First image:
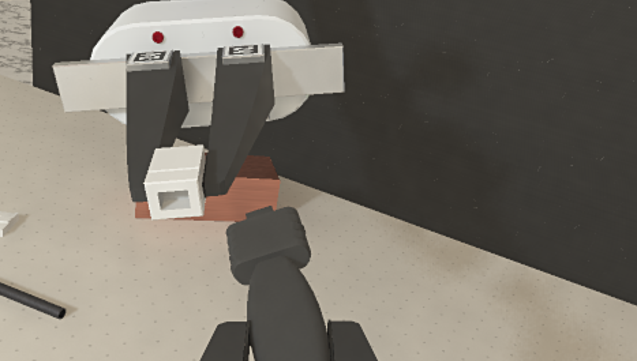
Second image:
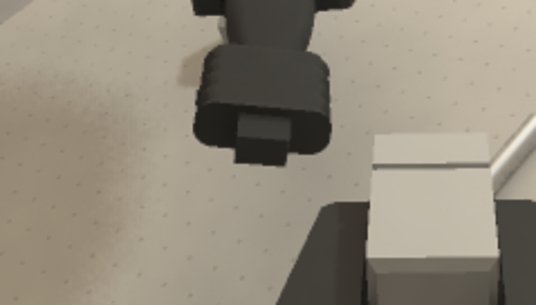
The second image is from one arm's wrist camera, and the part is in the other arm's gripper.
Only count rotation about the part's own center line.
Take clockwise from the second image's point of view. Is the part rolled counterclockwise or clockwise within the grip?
clockwise

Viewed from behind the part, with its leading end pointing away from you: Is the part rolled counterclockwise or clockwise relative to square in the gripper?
counterclockwise
